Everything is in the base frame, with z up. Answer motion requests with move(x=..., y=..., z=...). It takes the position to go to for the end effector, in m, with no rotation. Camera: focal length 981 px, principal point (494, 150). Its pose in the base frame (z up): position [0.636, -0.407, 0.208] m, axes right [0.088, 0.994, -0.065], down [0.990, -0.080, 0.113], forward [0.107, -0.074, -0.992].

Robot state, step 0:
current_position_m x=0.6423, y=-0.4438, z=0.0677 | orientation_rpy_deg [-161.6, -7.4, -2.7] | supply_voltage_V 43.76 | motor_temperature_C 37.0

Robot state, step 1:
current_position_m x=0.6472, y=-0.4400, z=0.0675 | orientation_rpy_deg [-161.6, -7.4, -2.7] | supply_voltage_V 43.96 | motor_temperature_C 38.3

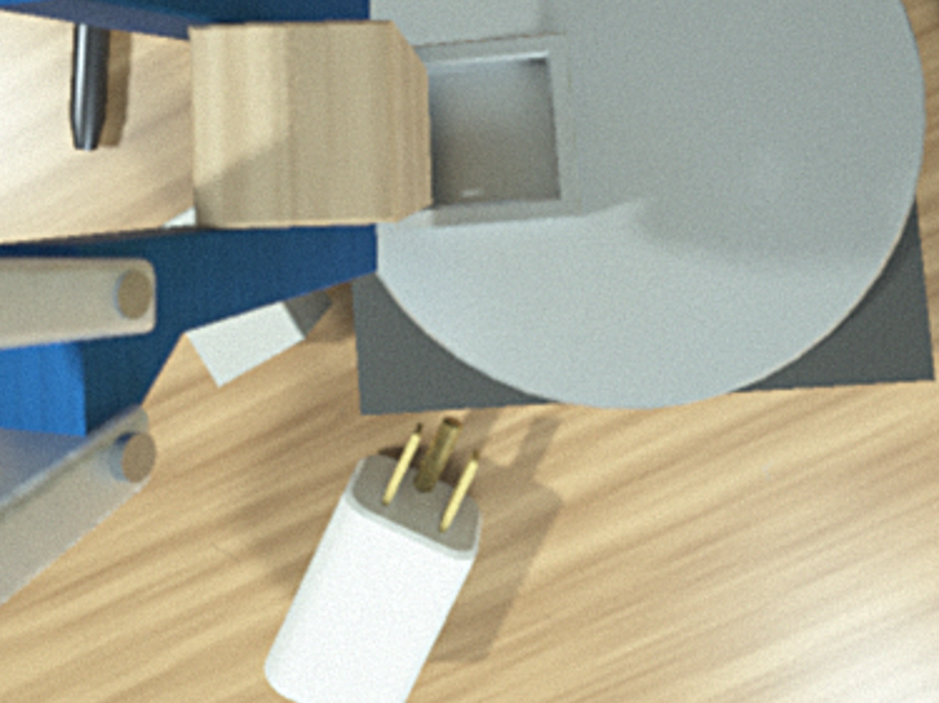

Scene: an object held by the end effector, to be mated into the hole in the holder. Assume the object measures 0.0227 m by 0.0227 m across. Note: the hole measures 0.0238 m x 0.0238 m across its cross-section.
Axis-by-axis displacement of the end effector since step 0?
x=0.0049, y=0.0038, z=-0.0002
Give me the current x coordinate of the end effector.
0.6472
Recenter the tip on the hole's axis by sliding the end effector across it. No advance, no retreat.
move(x=0.6475, y=-0.4200, z=0.0675)
